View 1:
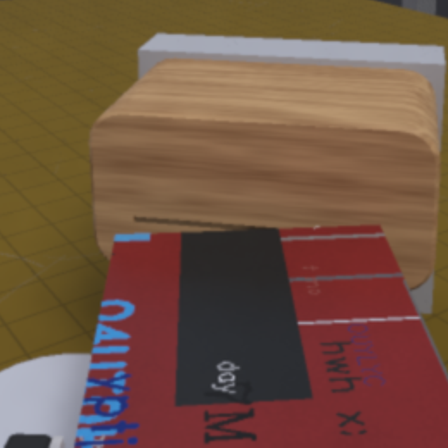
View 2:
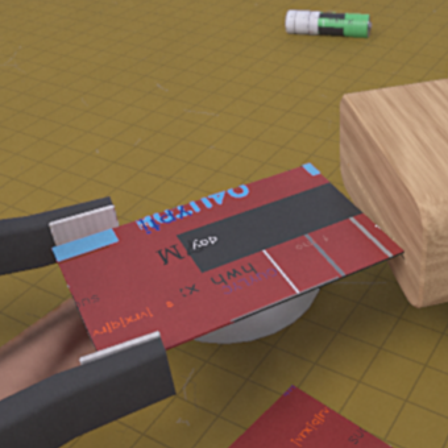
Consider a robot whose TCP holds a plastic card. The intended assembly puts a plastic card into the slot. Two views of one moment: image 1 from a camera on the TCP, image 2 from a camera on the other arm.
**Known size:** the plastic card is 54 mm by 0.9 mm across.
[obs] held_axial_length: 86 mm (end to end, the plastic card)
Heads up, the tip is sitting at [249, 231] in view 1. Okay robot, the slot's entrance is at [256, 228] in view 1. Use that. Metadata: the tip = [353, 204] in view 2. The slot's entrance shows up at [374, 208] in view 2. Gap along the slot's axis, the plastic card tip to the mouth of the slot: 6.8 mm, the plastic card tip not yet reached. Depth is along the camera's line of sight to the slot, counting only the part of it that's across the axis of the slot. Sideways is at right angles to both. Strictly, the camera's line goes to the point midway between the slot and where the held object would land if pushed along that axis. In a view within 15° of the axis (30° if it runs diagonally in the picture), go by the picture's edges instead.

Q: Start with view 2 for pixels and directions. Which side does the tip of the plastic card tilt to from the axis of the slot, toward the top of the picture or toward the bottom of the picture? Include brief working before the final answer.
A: Tip at [353, 204]
50 mm back along its center line: [203, 258]
If it were straight, that would be at [192, 234]
The difference has a component of 26.1 px toward the bottom of the picture
At about 3.48 px/mm, that's 26.1 / 3.48 = 7.5 mm
Its back end leans asin(7.5 / 50) = 9° that way, so its tip points toward the top of the picture
=> up
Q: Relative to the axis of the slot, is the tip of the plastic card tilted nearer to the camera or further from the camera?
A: further
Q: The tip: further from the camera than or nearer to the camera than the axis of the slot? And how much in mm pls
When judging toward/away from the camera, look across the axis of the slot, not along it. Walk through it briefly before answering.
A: View 2: tip at [353, 204], slot at [374, 208]
View 1: tip at [249, 231], slot at [256, 228]
Let g be the gap along the axis, d the offset away from view 2's camera, and s the offset downward in view 2
s ≈ -2.4 mm
In view 2 it looks 6.1 mm out along the axis: 0.96 g + 0.28 d = 6.1
In view 1 it looks 0.9 mm out along the axis: 0.48 g + 0.73 d + 0.48 s = 0.9
Solving: g = 6.8 mm, d = -1.7 mm
=> nearer, 1.7 mm
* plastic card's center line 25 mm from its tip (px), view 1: [258, 297]
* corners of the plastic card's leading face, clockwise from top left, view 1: [122, 233], [373, 224], [373, 228], [122, 237]
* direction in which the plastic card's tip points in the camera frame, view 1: [-0.09, -0.24, 0.97]
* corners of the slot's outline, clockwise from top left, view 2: [348, 163], [405, 258], [404, 261], [348, 166]
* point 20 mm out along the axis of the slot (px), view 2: [312, 219]
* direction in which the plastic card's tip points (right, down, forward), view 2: [0.87, -0.29, 0.40]
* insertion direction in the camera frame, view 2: [0.96, -0.17, 0.21]
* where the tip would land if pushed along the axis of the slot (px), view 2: [374, 200]
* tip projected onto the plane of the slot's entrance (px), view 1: [255, 216]
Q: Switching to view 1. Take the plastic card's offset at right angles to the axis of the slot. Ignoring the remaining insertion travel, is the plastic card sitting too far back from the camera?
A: No.
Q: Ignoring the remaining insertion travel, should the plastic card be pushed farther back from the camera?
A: Yes.
